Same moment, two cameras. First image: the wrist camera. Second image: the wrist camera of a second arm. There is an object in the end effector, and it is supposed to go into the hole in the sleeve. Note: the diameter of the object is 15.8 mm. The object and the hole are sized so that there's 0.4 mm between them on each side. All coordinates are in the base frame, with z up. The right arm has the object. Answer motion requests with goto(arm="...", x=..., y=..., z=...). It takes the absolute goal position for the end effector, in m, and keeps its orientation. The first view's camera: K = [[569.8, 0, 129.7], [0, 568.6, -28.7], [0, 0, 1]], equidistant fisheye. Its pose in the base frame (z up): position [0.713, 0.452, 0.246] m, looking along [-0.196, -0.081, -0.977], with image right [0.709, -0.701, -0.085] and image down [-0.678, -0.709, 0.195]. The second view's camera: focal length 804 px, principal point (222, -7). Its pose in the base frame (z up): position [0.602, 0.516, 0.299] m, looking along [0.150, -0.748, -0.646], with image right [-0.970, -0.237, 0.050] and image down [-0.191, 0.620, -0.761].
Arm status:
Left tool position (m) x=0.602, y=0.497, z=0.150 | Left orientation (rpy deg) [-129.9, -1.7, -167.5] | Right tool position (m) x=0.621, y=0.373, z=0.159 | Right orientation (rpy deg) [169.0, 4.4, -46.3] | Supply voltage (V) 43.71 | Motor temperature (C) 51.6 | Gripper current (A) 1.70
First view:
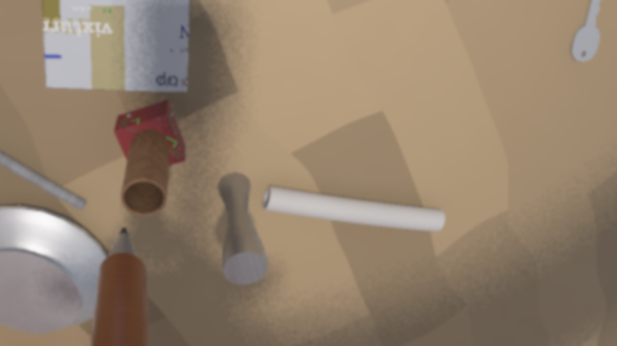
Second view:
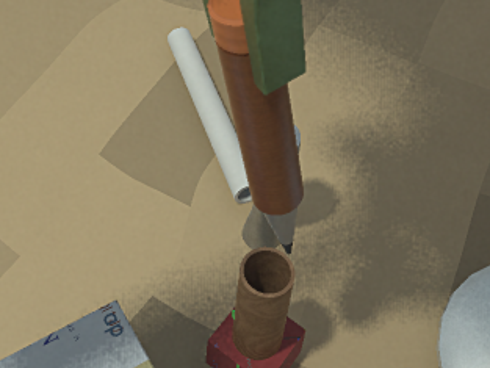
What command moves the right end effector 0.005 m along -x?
goto(arm="right", x=0.616, y=0.373, z=0.159)
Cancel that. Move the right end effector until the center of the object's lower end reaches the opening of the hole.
goto(arm="right", x=0.627, y=0.370, z=0.140)
